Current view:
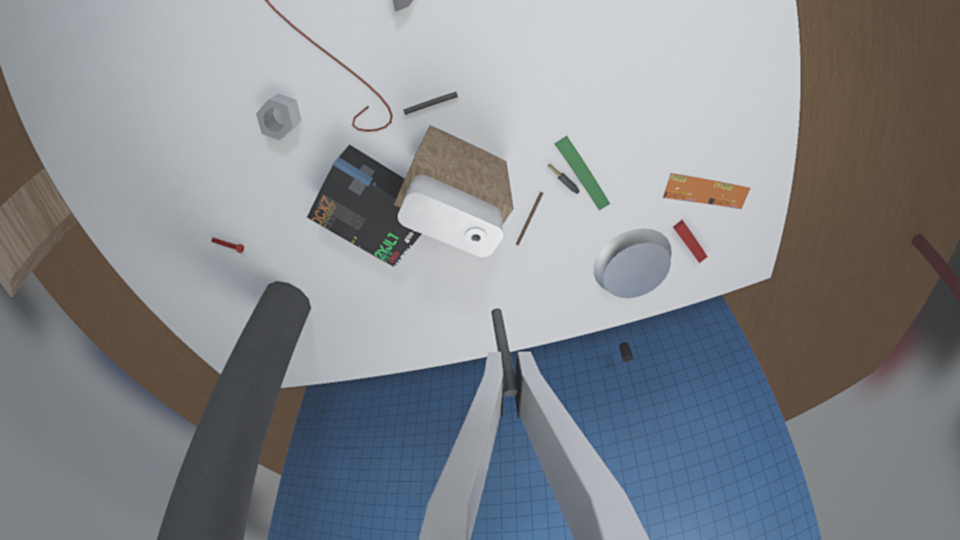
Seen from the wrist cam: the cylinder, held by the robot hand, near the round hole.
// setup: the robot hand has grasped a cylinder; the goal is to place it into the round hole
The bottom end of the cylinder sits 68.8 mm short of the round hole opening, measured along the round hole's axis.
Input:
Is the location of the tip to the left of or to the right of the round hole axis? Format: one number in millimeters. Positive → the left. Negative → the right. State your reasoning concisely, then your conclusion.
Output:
Tip at (496, 311), round hole at (475, 238)
Gap along the axis ≈ 68.8 mm
Pushed straight in, it lands at (493, 237)
Its miss has a component of 17.7 px to the right
Scale that way ≈ 1.44 px/mm
Offset = 17.7 / 1.44 = 12.3 mm
Answer: -12.3

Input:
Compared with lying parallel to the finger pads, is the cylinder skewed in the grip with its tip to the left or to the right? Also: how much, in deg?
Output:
6° left

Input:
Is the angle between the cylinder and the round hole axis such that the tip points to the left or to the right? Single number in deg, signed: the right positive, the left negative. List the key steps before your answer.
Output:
Tip at (496, 311)
50 mm back along its center line: (510, 390)
If it were straight, that would be at (499, 392)
The difference has a component of 11.8 px to the right
At about 2.18 px/mm, that's 11.8 / 2.18 = 5.4 mm
Its tail end leans asin(5.4 / 50) = 6° that way, so its tip points to the left
Answer: -6

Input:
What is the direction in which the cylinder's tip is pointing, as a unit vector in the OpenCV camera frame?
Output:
[-0.10, -0.65, 0.75]
